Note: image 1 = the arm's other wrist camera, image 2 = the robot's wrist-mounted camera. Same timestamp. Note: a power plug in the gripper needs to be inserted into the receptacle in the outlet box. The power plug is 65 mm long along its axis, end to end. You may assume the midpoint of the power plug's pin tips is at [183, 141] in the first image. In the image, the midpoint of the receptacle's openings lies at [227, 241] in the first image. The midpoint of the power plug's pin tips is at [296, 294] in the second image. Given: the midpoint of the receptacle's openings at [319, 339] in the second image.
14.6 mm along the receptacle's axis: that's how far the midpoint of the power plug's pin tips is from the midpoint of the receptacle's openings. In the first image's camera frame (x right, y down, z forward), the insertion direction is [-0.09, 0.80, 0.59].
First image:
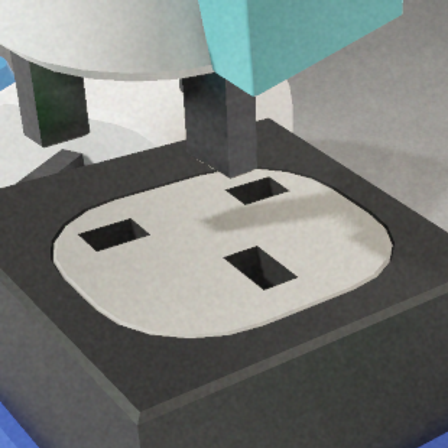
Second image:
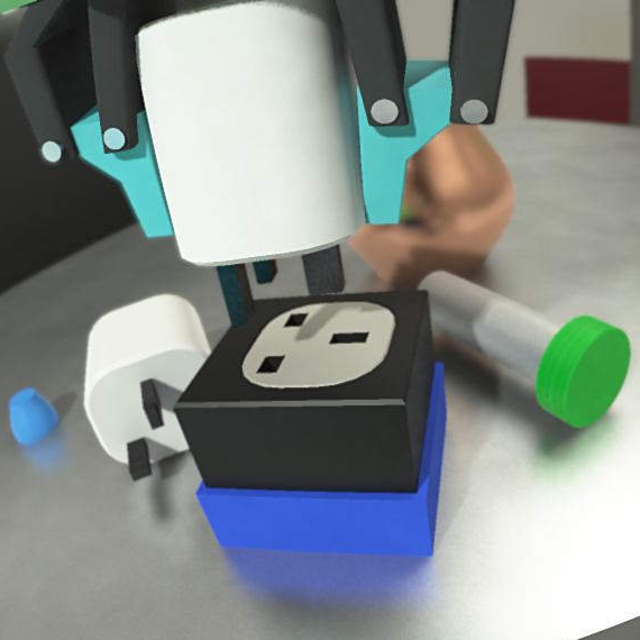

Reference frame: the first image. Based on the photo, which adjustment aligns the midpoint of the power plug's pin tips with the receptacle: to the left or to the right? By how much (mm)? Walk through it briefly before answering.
Tip at [183, 141], receptacle at [227, 241]
Gap along the axis ≈ 14.6 mm
Pushed straight in, it lands at [190, 244]
Its miss has a component of 37.6 px to the left
Scale that way ≈ 7.89 px/mm
Offset = 37.6 / 7.89 = 4.8 mm
=> 4.8 mm right
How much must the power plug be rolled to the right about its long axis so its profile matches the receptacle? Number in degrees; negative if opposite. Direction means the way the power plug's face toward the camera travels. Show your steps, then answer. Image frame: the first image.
Across its tip, its midline runs from [78, 174] to [274, 112]
Matched to the receptacle, that would run from [72, 170] to [280, 116]
So it's rolled about 5° to the right
=> -5
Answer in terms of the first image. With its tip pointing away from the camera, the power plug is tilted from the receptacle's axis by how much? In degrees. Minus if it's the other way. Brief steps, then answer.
If it were straight, the power plug would be seen about 64° from end-on
It's seen about 64° from end-on
Its tail end leans 64 - 64 = 0°
=> 0
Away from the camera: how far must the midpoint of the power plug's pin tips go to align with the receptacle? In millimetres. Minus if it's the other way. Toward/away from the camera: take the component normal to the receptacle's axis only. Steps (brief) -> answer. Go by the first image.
The first image: tip at [183, 141], receptacle at [227, 241]
The second image: tip at [296, 294], receptacle at [319, 339]
Let g be the gap along the axis, d the offset away from the first image's camera, and s the offset to the right in the first image
s ≈ -4.8 mm
In the first image it looks 12.2 mm out along the axis: 0.86 g + 0.52 d + 0.01 s = 12.2
In the second image it looks -3.4 mm across the axis (right is positive): -0.64 d + 0.77 s = -3.4
Solving: g = 14.5 mm, d = -0.5 mm
=> 0.5
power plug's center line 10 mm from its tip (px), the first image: [177, 62]
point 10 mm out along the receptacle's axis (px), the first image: [224, 173]
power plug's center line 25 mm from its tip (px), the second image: [275, 190]
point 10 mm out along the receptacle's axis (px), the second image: [312, 303]
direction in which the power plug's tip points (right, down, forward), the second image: [0.08, 0.80, 0.59]
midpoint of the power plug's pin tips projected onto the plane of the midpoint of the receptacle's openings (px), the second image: [307, 348]
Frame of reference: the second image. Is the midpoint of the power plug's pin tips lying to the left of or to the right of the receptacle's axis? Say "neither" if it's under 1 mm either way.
left
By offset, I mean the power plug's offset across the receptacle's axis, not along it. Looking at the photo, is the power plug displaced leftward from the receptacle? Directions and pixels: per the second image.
Yes
